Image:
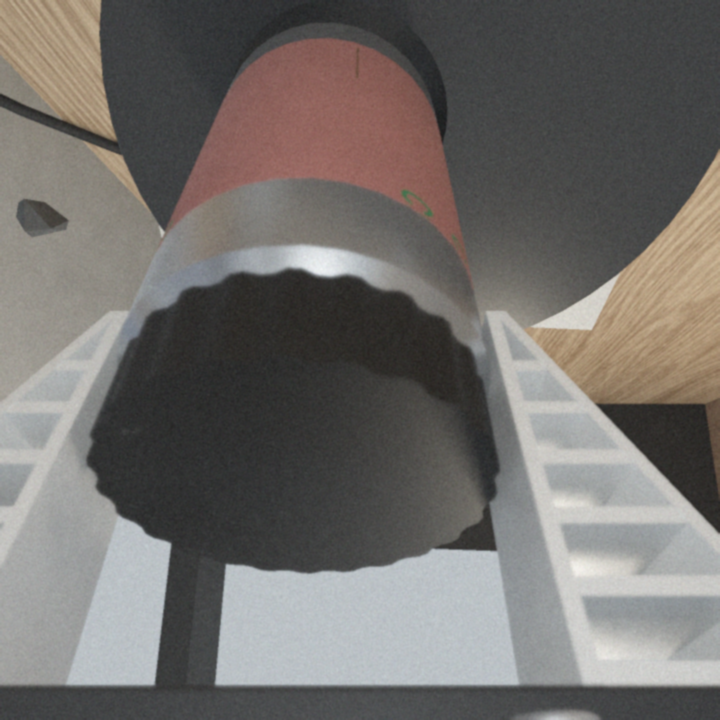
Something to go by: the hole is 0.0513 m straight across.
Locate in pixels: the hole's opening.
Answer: (339,123)

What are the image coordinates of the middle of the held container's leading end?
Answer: (331,137)

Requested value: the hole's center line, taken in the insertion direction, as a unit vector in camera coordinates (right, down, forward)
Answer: [0.00, -0.72, 0.69]

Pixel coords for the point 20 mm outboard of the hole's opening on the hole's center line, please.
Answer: (336,163)

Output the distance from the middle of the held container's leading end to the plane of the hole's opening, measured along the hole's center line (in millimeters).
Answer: 8.2 mm

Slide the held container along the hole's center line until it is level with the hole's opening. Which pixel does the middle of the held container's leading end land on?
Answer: (332,122)

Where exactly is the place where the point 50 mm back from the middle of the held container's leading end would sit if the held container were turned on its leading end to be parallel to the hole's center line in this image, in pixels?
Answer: (319,273)
